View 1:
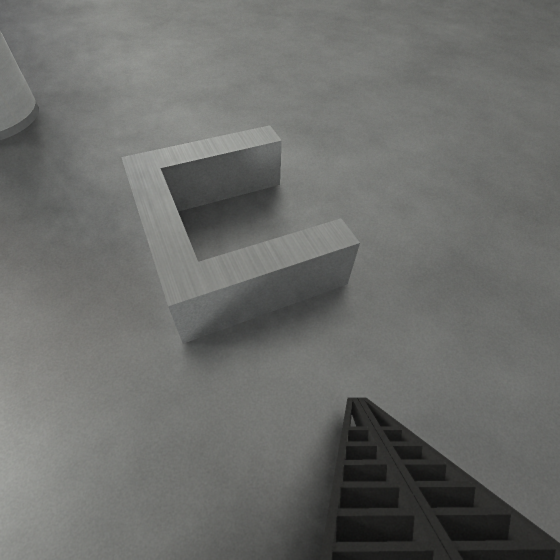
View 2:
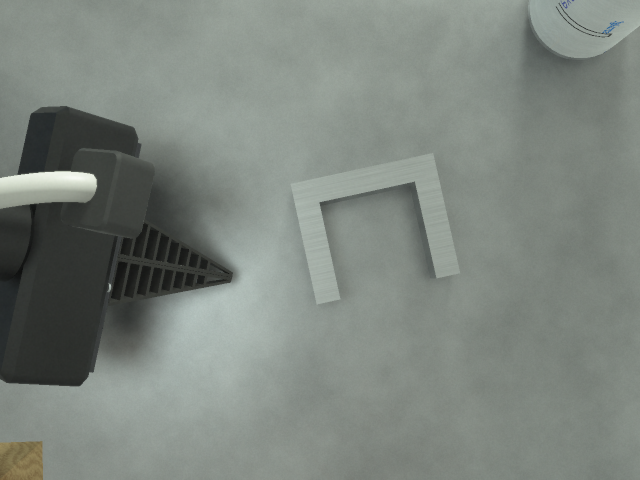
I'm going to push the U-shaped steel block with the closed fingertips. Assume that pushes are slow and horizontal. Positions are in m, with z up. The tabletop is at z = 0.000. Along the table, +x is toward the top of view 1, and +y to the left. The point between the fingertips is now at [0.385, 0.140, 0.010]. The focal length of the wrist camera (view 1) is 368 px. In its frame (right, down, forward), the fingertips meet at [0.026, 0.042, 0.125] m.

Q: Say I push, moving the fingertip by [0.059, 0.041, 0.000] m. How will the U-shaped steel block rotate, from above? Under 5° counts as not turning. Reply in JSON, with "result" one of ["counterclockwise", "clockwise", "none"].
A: {"result": "none"}
